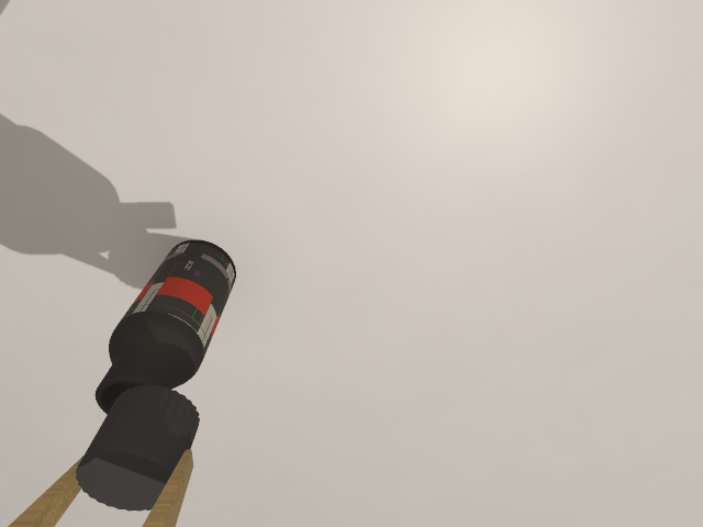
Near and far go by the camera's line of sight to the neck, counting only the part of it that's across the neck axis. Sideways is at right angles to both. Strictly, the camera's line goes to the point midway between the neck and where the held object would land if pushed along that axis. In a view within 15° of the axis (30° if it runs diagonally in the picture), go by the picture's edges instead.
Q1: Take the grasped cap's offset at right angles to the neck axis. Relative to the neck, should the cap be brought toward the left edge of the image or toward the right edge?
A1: It should be brought toward the left edge.
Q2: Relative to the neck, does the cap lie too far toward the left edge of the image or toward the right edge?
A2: It lies too far toward the right edge.
